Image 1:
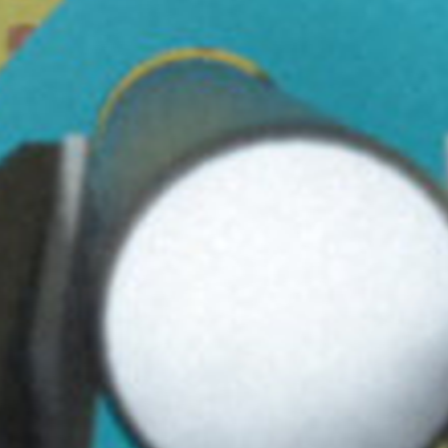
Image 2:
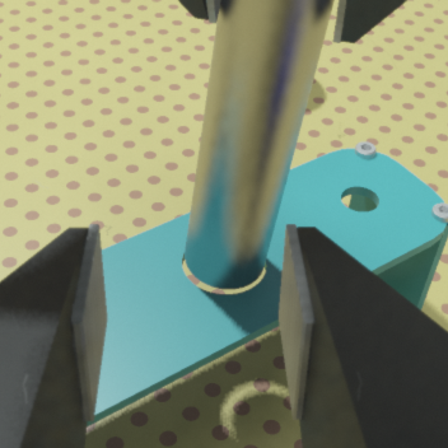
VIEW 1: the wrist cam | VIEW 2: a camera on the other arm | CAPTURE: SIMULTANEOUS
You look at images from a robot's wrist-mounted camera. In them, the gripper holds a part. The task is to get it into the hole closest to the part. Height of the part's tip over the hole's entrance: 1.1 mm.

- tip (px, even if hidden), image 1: (195, 156)
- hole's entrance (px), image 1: (196, 151)
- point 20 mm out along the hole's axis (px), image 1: (187, 162)
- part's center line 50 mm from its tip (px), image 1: (229, 214)
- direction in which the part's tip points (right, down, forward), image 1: [-0.13, -0.18, 0.98]
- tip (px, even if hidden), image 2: (224, 260)
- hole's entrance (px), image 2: (224, 262)
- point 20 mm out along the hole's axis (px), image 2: (228, 204)
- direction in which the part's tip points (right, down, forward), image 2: [-0.13, 0.61, 0.78]
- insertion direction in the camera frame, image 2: [-0.05, 0.66, 0.75]
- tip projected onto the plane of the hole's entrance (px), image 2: (223, 263)
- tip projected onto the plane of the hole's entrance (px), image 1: (196, 155)

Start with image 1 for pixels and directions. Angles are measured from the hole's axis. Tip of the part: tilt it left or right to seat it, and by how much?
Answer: Right by 5°

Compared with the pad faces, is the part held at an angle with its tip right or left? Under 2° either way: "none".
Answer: left

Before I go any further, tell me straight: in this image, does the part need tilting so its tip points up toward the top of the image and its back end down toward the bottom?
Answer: No

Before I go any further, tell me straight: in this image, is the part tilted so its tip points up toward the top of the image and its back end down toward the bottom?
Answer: Yes

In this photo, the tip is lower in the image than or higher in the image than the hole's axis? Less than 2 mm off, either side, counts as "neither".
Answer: neither

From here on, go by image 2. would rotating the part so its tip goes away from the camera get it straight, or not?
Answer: no

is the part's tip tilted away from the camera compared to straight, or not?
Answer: yes
